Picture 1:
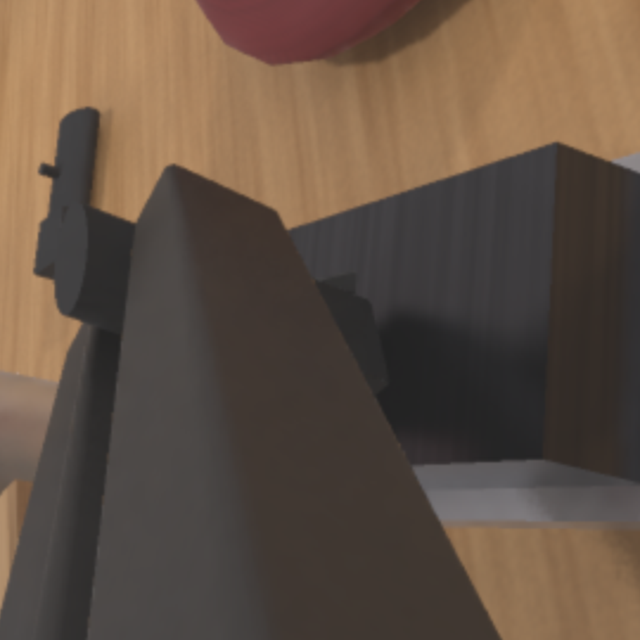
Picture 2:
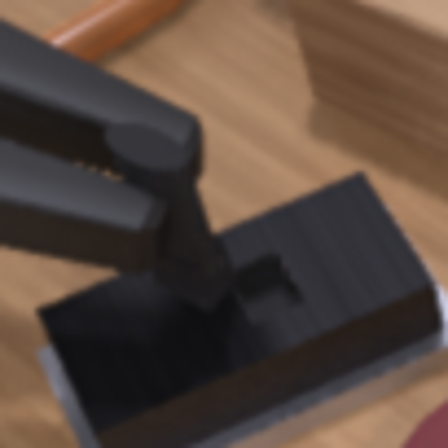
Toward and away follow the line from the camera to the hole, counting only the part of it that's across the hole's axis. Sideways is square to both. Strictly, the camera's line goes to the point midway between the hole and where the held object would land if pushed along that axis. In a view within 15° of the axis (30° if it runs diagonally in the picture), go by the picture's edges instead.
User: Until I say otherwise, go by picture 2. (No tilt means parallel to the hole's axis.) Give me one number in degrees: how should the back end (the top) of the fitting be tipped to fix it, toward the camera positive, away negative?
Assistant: -5°
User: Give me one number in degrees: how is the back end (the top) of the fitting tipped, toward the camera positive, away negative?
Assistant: +5°
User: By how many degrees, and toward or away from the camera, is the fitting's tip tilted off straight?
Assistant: 5 degrees, away from the camera.
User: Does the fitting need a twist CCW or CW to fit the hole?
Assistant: It needs a 31° twist CW.
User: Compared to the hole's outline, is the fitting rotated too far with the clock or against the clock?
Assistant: against
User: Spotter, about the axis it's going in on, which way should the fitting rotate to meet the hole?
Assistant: Clockwise
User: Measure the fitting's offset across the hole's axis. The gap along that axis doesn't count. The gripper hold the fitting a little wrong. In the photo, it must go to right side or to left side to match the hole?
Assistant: Right side
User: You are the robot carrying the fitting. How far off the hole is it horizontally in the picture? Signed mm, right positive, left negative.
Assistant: -7.6 mm
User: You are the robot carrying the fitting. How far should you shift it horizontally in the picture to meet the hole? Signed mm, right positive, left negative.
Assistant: +7.6 mm
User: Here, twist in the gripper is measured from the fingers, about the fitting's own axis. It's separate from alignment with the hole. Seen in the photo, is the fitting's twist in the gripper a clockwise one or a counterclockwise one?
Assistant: It's a clockwise twist.
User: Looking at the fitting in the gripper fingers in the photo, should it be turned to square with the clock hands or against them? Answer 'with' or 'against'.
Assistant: against
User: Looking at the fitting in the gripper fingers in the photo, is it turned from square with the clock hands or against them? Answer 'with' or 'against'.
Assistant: with
